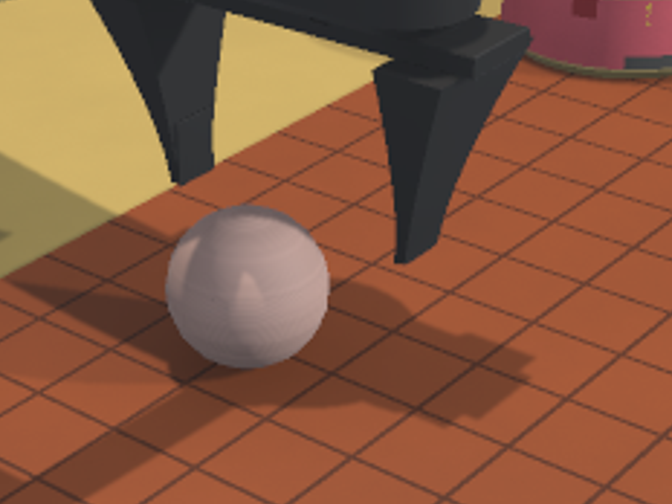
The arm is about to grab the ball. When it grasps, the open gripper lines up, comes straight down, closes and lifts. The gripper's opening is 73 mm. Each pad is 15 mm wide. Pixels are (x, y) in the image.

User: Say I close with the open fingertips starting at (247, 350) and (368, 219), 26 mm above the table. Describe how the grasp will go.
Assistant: It slips out of the fingers as they lift.
